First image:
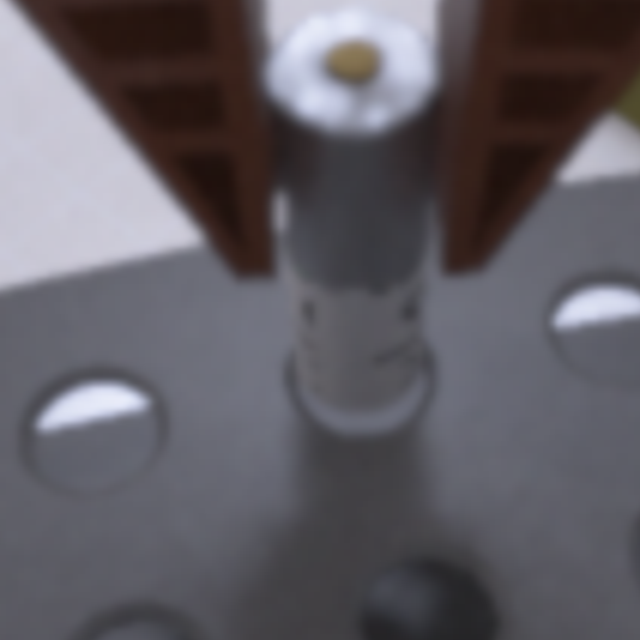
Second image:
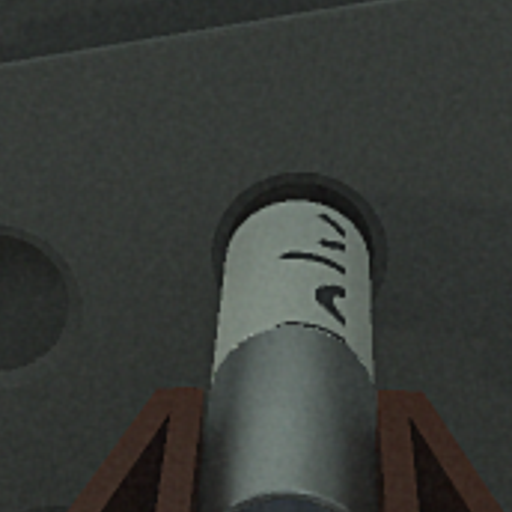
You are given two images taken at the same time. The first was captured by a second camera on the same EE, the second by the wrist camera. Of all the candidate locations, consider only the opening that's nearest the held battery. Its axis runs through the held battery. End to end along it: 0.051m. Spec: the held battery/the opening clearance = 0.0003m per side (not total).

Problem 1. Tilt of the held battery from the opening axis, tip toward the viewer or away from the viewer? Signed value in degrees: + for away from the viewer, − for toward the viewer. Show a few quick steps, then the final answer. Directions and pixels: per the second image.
Tip at (297, 264)
30 mm back along its center line: (291, 428)
If it were straight, that would be at (294, 396)
The difference has a component of 32.7 px away from the viewer
At about 10.93 px/mm, that's 32.7 / 10.93 = 3.0 mm
Its back end leans asin(3.0 / 30) = 6° that way, so its tip points toward the viewer
=> -6

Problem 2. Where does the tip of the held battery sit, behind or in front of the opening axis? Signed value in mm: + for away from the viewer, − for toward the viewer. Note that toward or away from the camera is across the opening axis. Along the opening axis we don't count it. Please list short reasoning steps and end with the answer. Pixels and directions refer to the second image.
The second image: tip at (297, 264), opening at (300, 256)
The first image: tip at (359, 360), opening at (361, 373)
Let g be the gap along the axis, d the offset away from the second image's camera, and s the offset to the right in the second image
s ≈ -0.2 mm
In the second image it looks 0.8 mm out along the axis: 0.36 g + 0.93 d = 0.8
In the first image it looks 1.5 mm out along the axis: 0.57 g - 0.82 d + 0.03 s = 1.5
Solving: g = 2.5 mm, d = -0.1 mm
=> -0.1
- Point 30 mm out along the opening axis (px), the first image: (360, 200)
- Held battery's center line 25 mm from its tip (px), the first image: (357, 235)
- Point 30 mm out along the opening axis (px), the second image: (297, 384)
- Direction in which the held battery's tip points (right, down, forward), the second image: [-0.02, -0.32, 0.95]
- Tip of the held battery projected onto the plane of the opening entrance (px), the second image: (297, 254)
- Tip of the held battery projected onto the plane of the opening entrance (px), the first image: (359, 372)
